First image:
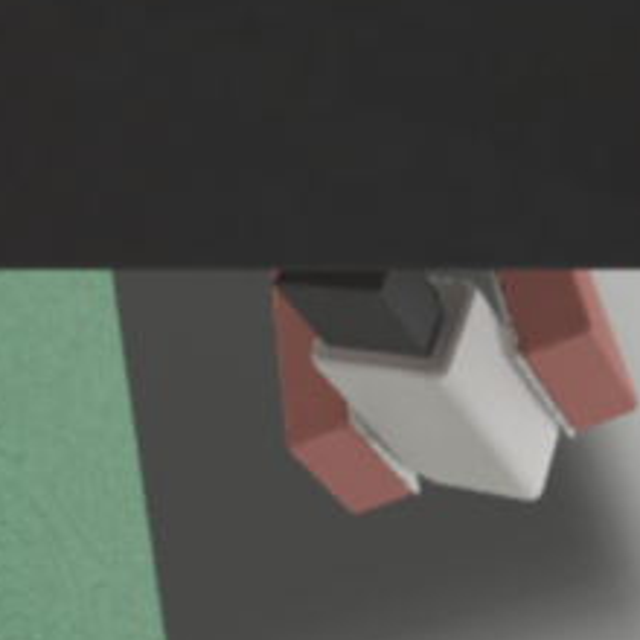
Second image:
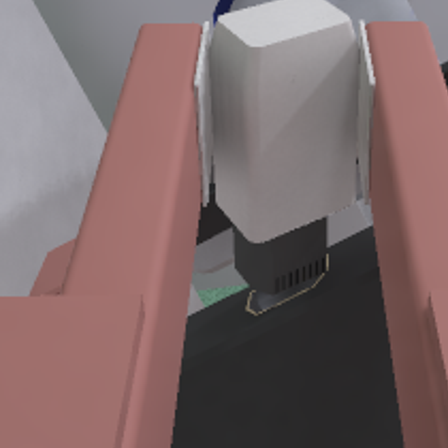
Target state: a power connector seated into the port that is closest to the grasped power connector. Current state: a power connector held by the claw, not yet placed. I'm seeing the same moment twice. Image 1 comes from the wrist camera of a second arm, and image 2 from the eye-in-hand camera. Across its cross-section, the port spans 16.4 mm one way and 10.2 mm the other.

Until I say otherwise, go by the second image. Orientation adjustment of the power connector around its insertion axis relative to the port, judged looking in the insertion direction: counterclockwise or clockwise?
clockwise
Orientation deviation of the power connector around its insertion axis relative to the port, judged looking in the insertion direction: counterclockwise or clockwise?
counterclockwise
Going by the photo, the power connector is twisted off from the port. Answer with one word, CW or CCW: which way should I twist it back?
CW
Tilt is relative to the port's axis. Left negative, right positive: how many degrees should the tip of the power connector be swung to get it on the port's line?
22°
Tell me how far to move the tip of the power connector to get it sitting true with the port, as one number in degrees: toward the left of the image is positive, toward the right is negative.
-22°
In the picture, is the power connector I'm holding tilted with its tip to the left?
Yes
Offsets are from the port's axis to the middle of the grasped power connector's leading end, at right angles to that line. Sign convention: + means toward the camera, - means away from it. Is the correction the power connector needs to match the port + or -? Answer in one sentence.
The correction is -.
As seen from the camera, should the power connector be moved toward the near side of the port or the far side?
far
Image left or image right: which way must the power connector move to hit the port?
Image left
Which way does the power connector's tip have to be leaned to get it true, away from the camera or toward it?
Toward
